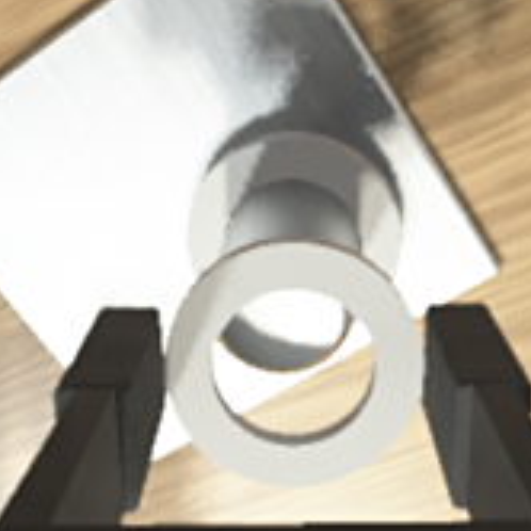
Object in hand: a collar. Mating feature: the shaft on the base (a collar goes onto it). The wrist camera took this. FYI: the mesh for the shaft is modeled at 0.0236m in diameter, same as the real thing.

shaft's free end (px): [278, 314]
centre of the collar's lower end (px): [293, 360]
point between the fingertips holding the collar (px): [293, 358]
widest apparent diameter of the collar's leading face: 253 px
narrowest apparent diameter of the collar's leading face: 237 px
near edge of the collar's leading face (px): [315, 237]
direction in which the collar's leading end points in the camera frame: [0.00, -0.36, 0.93]
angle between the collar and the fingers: 0 deg
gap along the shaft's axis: 6 mm
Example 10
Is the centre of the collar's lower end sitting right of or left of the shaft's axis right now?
right
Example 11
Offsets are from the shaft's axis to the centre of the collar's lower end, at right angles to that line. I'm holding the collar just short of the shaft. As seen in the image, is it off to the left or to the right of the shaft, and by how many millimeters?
To the right, 4 mm
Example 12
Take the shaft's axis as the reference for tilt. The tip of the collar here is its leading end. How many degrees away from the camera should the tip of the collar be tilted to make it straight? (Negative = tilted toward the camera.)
-9°
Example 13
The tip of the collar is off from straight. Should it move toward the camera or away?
toward
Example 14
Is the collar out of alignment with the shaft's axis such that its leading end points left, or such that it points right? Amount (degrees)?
left, 3 deg
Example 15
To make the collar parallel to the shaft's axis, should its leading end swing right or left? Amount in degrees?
right, 3 deg
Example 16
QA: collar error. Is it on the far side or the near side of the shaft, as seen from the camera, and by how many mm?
Far side, 4 mm
